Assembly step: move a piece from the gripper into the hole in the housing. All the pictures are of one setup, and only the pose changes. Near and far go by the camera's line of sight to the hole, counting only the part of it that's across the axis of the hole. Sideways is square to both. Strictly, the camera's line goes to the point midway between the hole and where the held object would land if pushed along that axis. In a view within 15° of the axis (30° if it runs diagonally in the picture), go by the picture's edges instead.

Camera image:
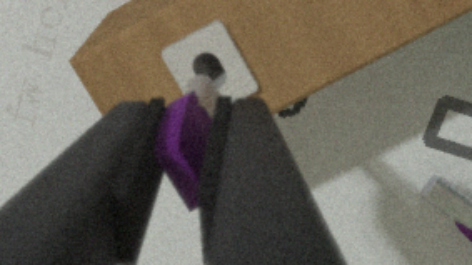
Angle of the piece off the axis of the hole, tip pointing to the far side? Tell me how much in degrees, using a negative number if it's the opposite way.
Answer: 0
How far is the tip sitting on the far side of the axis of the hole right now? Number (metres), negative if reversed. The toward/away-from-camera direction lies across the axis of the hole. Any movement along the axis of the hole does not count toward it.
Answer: 0.000
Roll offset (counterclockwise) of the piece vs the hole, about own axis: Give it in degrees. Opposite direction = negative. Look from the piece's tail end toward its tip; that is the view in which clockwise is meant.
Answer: 0
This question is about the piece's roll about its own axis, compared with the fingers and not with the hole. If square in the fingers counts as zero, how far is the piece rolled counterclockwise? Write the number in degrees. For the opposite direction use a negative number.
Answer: 27

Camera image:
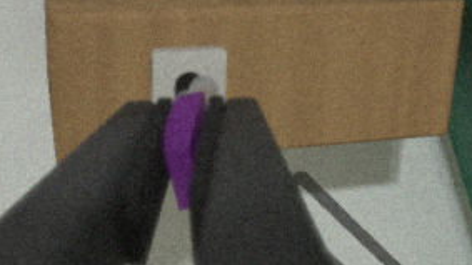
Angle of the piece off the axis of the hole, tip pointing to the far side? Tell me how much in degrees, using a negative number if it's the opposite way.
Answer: 12
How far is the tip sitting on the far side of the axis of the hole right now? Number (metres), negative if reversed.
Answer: 0.001
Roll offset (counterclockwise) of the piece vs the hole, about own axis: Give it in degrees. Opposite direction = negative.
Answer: 13
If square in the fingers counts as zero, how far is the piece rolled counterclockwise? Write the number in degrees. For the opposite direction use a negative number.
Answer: 9

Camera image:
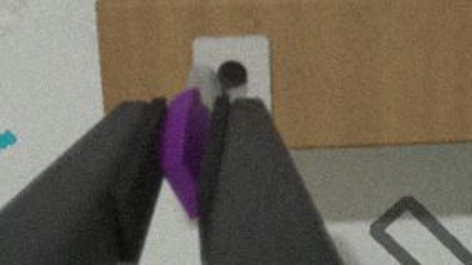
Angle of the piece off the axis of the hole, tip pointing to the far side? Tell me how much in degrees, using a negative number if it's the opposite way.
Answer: -6
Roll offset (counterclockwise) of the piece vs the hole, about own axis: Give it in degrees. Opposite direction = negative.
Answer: 24
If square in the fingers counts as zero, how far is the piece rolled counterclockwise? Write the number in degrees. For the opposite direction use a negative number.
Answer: 24
